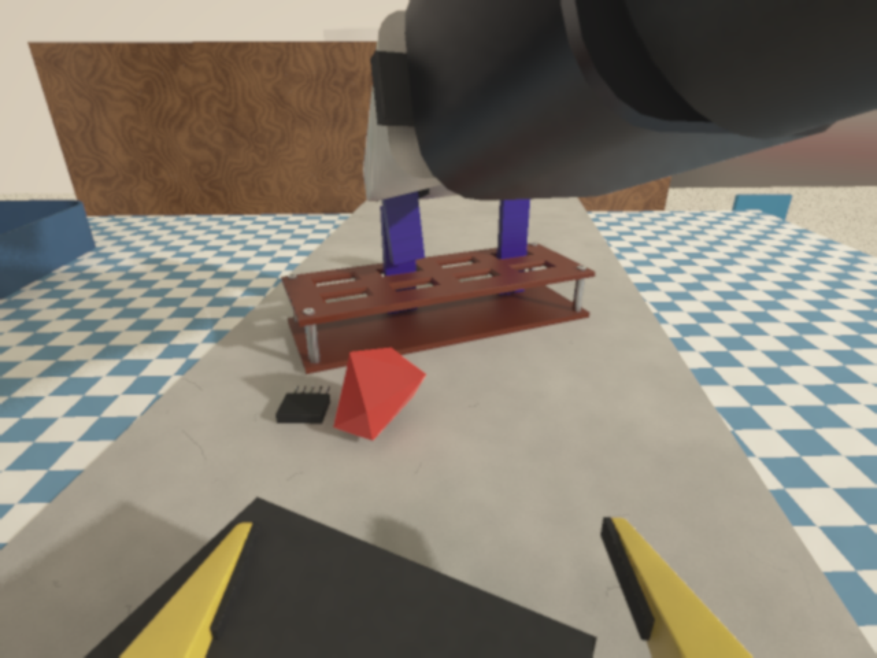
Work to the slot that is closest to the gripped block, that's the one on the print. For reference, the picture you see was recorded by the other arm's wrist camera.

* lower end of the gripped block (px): (408, 260)
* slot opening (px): (414, 284)
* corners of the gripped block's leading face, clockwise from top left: (390, 262), (421, 254), (425, 257), (394, 265)
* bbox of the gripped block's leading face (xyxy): [390, 254, 425, 265]
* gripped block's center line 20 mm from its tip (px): (403, 223)
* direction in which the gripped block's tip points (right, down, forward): [0.09, 0.87, 0.48]
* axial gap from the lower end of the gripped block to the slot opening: 10.4 mm
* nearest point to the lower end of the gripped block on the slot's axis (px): (414, 265)
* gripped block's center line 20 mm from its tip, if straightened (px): (406, 222)
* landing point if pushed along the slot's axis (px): (408, 278)
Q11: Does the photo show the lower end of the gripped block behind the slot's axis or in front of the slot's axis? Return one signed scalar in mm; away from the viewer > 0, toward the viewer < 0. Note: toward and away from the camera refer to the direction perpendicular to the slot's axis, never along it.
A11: 7.9
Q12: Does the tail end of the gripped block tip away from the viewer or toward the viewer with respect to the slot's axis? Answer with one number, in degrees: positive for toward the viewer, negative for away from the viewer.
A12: 2
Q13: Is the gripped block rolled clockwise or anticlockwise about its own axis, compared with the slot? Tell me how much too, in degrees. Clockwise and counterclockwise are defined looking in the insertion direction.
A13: 2° anticlockwise
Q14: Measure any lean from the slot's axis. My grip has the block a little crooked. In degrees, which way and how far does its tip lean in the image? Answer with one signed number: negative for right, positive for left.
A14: -5°
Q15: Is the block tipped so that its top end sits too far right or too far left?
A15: left
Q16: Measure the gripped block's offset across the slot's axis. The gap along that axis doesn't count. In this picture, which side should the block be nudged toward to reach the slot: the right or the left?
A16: It should be nudged toward the right.
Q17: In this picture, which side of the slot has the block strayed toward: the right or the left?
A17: It has strayed toward the left.
